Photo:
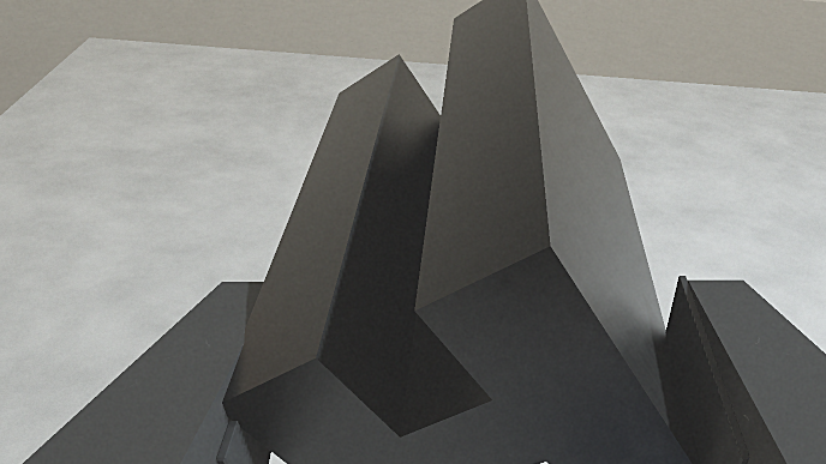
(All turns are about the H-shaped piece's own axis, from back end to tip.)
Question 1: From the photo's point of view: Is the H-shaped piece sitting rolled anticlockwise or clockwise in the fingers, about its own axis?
anticlockwise
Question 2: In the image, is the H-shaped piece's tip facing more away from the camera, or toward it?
away
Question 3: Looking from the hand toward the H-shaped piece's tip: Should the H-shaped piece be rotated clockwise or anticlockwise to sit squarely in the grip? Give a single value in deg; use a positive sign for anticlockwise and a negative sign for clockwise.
-31
